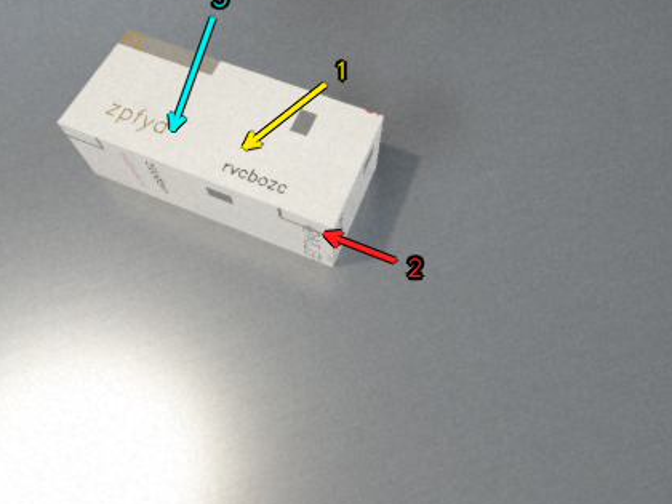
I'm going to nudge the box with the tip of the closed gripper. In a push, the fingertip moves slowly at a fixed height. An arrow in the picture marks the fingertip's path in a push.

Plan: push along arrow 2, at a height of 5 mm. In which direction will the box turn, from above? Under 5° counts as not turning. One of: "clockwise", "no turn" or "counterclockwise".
no turn
